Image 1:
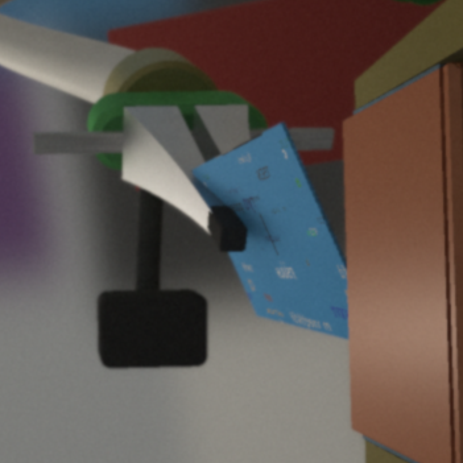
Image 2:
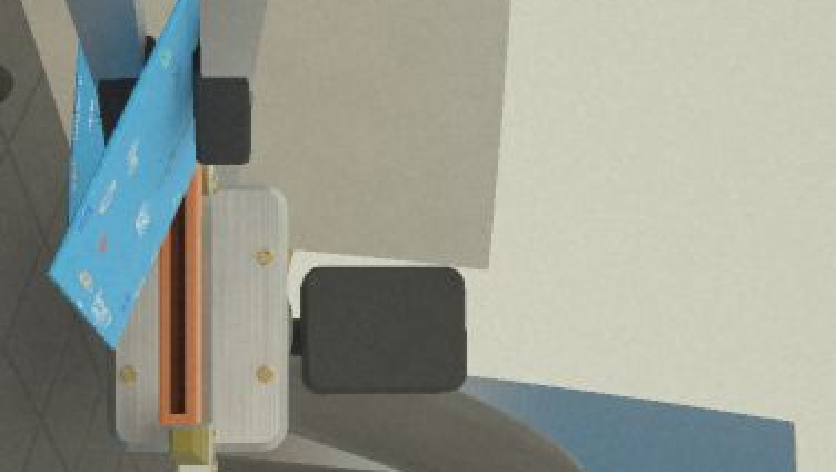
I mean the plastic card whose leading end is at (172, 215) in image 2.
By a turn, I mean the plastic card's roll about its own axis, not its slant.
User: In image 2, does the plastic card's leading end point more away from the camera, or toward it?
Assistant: away

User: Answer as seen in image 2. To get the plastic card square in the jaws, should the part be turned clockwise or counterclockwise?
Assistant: counterclockwise

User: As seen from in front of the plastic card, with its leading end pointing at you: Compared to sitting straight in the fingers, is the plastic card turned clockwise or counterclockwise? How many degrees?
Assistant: 24 degrees counterclockwise
